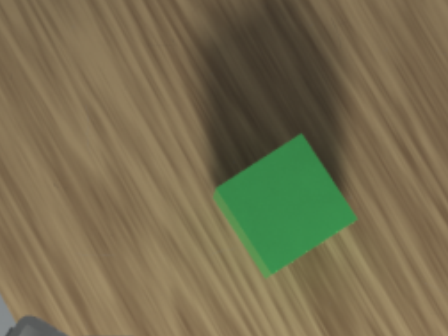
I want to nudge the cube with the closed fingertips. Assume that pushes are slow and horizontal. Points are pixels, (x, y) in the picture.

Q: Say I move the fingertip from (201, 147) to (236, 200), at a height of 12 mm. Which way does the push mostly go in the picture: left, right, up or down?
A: down

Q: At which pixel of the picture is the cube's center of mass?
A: (283, 208)

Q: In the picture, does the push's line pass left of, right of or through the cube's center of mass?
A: Left of it

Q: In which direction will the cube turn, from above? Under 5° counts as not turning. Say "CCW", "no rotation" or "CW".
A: CCW
